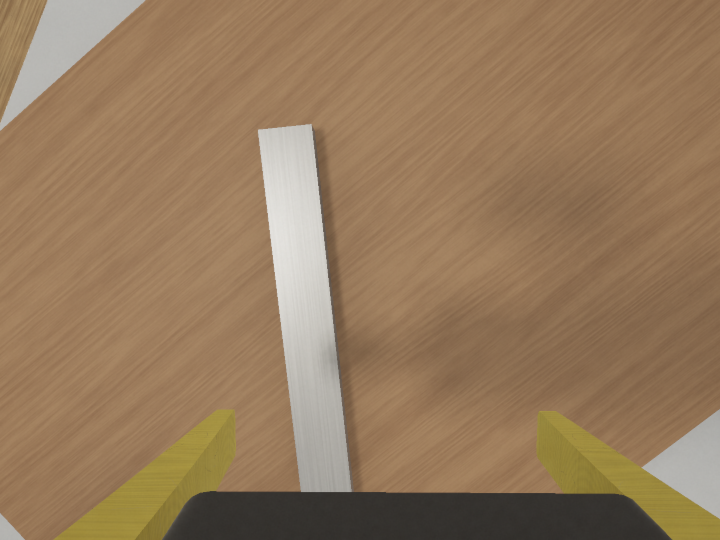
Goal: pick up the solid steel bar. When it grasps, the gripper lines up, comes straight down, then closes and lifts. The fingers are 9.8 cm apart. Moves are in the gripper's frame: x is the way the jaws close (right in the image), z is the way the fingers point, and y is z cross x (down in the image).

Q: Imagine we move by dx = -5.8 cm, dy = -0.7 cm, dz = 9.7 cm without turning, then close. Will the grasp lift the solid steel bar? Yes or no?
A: Yes

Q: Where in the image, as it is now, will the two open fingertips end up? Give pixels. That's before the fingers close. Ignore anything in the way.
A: (174, 340) and (359, 340)
